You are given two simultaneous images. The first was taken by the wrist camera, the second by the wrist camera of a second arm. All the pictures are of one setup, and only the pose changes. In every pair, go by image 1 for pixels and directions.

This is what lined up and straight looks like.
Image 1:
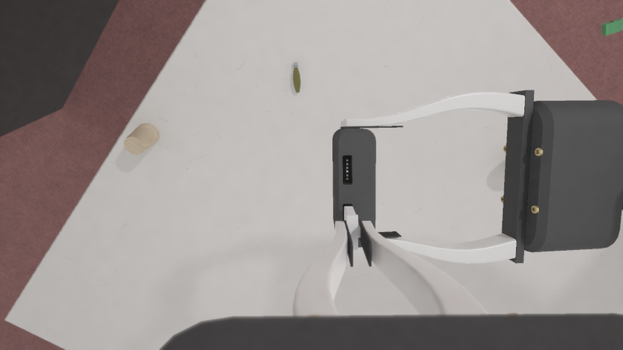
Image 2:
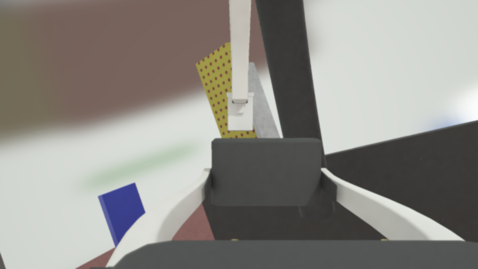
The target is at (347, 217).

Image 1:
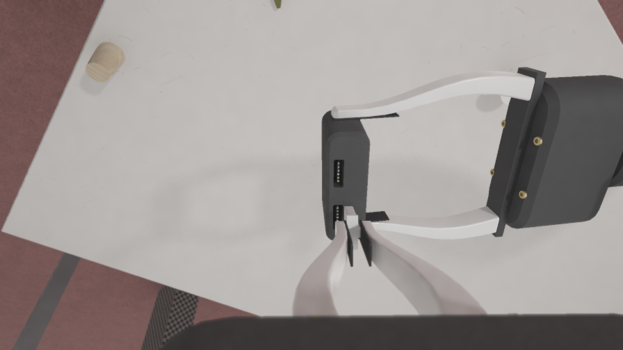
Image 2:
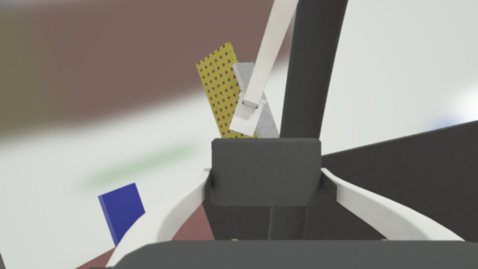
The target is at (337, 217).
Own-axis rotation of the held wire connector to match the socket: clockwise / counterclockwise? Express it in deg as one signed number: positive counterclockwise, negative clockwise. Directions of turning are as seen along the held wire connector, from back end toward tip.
0
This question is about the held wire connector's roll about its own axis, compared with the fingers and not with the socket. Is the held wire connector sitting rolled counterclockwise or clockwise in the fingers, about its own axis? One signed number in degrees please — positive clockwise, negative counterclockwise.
0
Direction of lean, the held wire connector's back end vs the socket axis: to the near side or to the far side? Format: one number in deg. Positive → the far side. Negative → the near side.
-19
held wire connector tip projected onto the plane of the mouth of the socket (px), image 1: (347, 216)

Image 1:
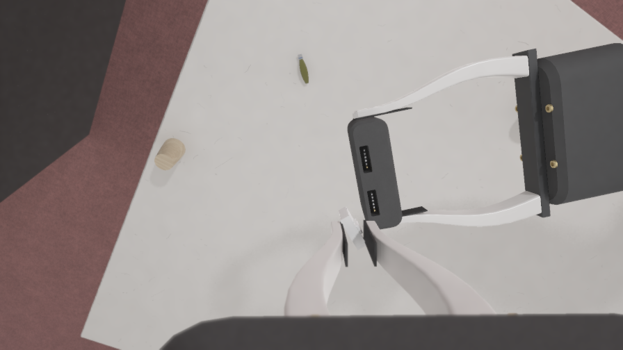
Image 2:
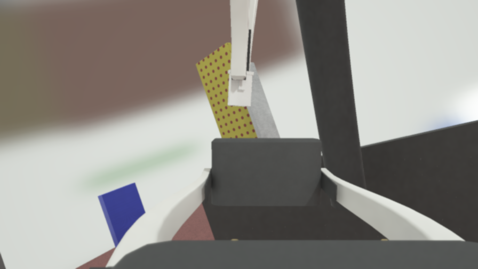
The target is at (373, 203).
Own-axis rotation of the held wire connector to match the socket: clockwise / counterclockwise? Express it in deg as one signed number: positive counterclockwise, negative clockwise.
-20
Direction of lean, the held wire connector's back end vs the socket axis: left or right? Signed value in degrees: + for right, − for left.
3
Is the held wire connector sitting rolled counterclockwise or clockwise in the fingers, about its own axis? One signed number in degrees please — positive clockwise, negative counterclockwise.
-30
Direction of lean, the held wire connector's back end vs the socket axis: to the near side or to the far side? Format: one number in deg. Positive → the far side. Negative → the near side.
-3
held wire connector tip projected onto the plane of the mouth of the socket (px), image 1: (347, 208)
